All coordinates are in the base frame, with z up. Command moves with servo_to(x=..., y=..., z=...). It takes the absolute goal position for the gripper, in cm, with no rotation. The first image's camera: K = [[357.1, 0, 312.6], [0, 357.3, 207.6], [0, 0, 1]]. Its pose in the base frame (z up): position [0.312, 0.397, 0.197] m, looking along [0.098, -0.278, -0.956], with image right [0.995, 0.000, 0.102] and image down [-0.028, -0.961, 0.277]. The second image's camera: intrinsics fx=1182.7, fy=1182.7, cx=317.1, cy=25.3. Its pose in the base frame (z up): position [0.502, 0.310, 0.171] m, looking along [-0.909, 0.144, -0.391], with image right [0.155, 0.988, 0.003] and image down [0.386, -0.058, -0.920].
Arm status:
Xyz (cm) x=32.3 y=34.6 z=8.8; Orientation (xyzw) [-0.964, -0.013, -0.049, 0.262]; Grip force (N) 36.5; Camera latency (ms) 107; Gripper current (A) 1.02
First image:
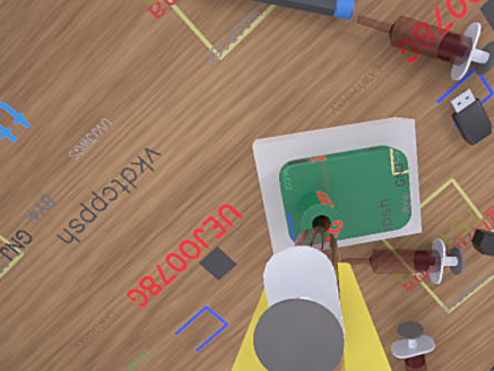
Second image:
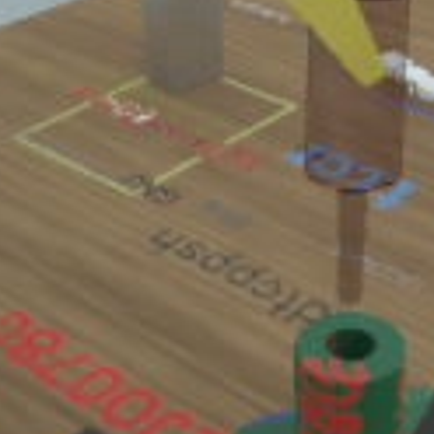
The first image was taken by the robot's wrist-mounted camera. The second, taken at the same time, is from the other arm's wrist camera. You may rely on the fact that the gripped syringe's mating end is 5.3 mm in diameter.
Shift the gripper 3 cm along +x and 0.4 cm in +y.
servo_to(x=35.3, y=35.0, z=8.8)
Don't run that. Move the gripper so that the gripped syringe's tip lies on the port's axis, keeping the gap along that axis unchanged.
servo_to(x=32.5, y=34.6, z=8.8)
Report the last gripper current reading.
1.02 A
